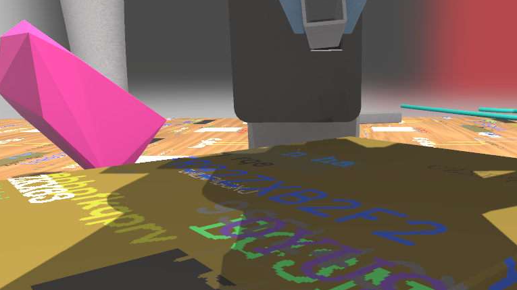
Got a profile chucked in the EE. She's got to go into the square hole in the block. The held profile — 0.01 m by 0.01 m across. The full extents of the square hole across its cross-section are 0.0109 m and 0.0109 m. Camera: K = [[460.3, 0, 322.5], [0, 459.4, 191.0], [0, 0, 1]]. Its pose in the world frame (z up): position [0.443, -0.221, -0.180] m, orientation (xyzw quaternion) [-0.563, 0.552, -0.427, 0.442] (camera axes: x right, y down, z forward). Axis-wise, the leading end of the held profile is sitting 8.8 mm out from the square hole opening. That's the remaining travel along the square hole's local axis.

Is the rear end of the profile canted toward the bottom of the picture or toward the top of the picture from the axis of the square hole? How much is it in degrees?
Up, 2.1°
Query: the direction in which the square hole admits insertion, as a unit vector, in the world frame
[1.00, 0.00, 0.00]
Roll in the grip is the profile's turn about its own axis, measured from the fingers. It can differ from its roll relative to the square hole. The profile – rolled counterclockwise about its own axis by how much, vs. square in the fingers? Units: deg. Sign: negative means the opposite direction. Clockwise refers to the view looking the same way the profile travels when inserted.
5.3
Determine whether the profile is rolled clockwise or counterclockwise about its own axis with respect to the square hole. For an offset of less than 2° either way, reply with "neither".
Counterclockwise
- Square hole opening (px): (326, 33)
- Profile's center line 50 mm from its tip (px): (323, 4)
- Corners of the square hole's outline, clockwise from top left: (311, 17), (341, 17), (341, 49), (311, 49)
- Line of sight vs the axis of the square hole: 4.9°
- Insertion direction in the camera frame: [0.03, -0.24, 0.97]
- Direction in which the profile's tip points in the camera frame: [0.00, -0.21, 0.98]
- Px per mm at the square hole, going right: 2.8
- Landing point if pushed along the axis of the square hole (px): (323, 34)
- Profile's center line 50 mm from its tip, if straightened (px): (317, 12)
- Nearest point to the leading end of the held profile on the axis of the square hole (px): (325, 31)
